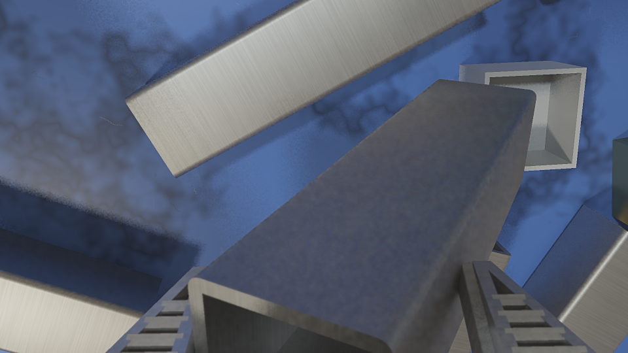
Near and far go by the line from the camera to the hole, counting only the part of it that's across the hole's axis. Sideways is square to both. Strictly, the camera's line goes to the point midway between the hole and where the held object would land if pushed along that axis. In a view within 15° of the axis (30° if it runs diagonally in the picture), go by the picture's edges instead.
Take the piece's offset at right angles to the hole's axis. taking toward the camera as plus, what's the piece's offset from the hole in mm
+24.0 mm
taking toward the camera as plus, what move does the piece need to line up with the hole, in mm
-24.0 mm
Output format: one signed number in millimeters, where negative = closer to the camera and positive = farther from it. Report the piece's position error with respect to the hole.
-24.0
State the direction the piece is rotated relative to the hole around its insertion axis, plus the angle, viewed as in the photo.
clockwise, 4°
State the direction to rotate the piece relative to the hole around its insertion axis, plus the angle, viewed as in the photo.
counterclockwise, 4°
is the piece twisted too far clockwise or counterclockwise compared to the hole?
clockwise
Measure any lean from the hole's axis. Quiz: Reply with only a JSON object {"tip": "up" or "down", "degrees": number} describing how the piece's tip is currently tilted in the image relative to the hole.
{"tip": "up", "degrees": 20}
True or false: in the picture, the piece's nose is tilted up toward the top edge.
True
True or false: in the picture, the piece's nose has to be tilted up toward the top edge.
False
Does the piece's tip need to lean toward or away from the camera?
It needs to lean toward the camera.
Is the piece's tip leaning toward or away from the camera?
It's leaning away from the camera.
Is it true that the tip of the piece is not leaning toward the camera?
Yes
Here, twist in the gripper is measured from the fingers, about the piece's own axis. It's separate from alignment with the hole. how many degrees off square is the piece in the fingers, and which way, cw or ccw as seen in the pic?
3° cw
